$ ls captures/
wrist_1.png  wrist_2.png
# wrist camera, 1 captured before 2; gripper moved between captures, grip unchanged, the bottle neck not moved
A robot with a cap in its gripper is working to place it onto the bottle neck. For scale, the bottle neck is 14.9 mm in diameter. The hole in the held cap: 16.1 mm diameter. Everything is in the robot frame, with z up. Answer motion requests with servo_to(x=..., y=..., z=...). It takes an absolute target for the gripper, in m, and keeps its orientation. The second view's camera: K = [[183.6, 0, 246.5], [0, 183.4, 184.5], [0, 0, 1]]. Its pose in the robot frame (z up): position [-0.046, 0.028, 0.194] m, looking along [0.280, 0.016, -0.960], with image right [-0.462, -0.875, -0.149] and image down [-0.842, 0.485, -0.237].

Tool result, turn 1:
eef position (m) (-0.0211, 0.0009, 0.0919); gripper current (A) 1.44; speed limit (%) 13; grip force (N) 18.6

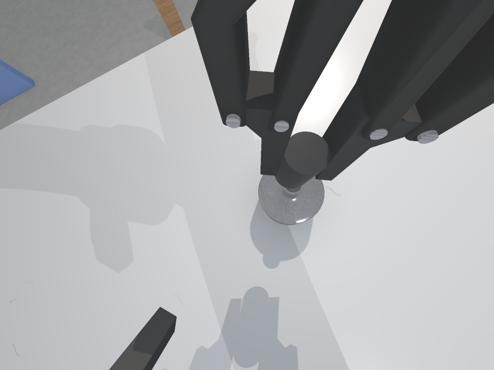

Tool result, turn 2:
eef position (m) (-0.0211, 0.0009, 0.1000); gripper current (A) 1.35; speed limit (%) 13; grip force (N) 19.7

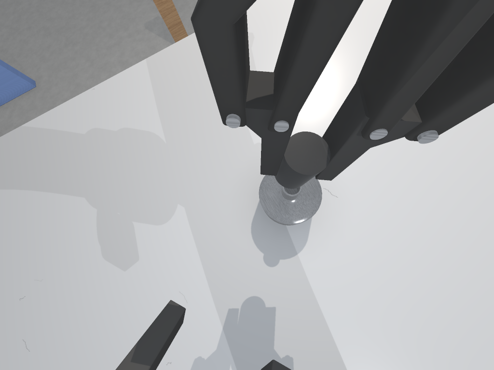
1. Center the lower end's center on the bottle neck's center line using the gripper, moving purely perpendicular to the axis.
servo_to(x=-0.0231, y=-0.0021, z=0.1000)

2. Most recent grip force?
19.7 N
